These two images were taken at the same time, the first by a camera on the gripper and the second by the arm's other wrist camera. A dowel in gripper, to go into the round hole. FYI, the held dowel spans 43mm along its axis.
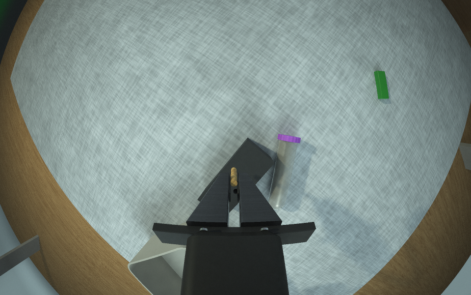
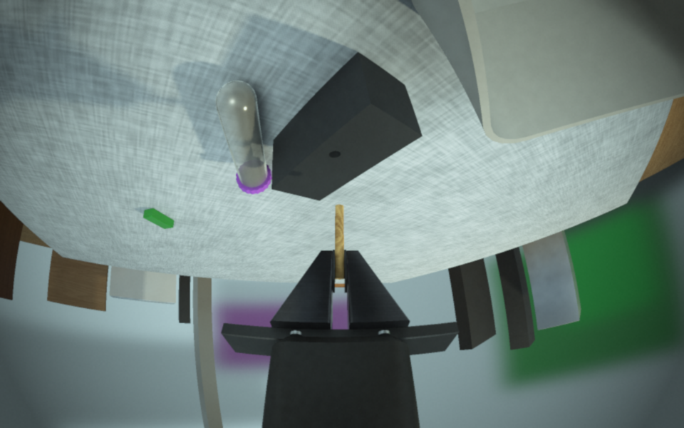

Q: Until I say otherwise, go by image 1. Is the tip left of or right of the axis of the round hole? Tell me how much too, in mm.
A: 8.0 mm left
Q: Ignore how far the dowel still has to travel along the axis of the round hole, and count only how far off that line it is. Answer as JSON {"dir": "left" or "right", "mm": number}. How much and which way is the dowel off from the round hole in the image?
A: {"dir": "left", "mm": 8.0}
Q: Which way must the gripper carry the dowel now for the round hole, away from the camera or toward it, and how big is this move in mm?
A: Away from the camera, 27.5 mm.
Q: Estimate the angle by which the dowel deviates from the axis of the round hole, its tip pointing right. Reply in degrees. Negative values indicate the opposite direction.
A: -5
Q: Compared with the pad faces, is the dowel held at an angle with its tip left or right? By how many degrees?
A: 0 degrees
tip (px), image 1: (233, 170)
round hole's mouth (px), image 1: (236, 191)
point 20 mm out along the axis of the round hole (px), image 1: (234, 198)
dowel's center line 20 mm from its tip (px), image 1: (233, 175)
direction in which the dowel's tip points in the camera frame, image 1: [-0.01, -0.11, 0.99]
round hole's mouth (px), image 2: (334, 154)
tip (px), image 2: (339, 206)
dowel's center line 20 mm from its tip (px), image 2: (339, 238)
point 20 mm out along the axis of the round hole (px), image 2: (338, 188)
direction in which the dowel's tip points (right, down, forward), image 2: [-0.01, -0.93, 0.36]
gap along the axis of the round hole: 17.3 mm
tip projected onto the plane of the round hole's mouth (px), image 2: (336, 180)
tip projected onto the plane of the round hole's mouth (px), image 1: (235, 166)
